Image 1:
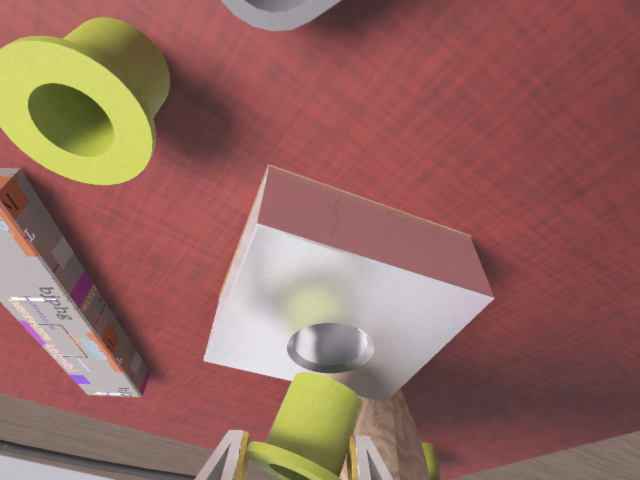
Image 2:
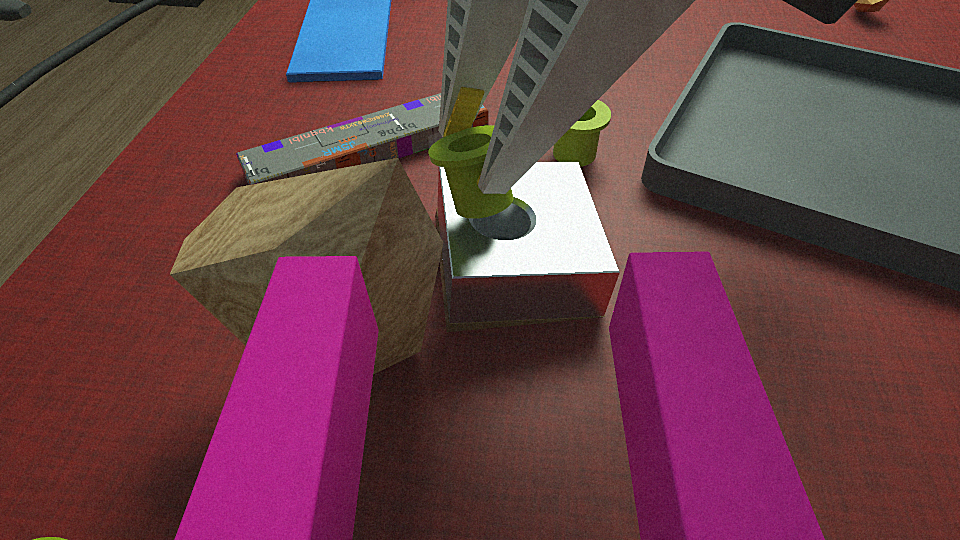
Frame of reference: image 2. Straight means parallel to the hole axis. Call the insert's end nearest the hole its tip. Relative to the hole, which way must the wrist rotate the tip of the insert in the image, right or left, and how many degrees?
Left, 18 degrees
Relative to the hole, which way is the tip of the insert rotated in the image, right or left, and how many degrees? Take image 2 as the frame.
Right, 18 degrees
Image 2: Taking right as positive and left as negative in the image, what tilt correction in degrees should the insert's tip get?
-18°
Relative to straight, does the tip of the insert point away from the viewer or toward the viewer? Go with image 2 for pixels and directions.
toward
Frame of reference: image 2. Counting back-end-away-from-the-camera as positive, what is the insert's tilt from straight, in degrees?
13 degrees
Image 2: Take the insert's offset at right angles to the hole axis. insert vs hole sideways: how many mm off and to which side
6.2 mm, left
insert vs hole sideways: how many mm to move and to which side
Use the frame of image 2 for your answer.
6.2 mm, right
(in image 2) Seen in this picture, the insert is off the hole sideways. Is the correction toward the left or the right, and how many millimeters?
Toward the right, 6.2 mm
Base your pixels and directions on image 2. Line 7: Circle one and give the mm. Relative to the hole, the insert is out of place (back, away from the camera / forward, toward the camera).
Forward, toward the camera, 3.5 mm
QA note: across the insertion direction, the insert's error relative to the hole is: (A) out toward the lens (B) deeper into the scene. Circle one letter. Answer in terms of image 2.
A
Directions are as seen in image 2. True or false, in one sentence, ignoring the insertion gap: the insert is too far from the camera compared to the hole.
False, it is not too far from the camera.
